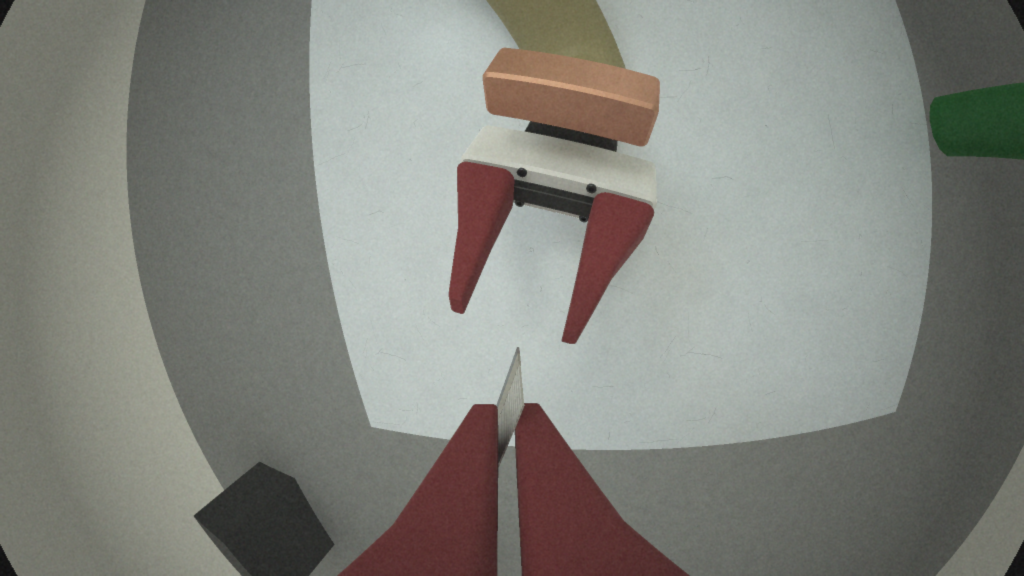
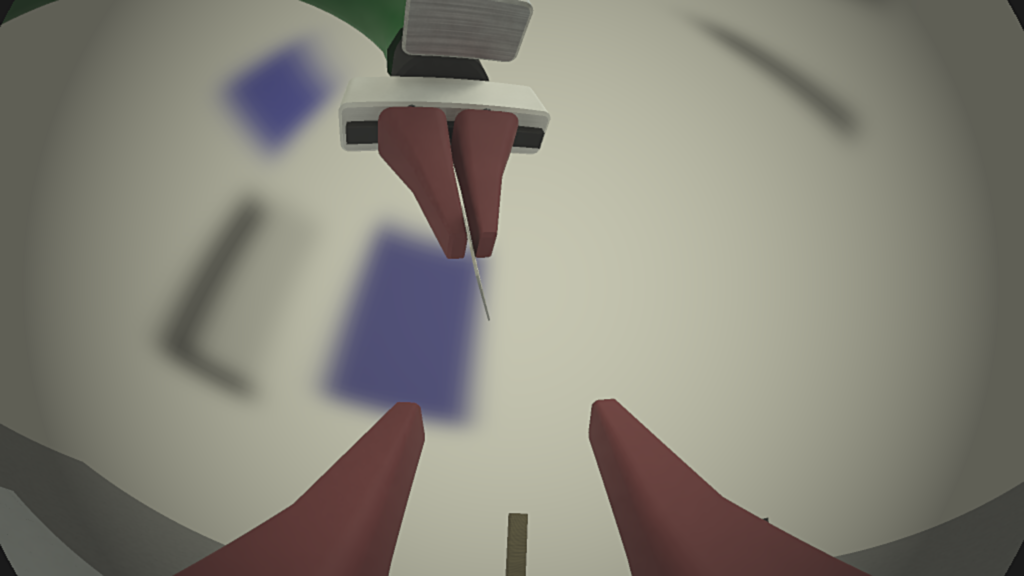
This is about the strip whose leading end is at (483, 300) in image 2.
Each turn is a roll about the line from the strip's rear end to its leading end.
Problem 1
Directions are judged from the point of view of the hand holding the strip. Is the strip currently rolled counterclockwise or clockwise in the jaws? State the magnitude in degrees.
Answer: 17.8° clockwise
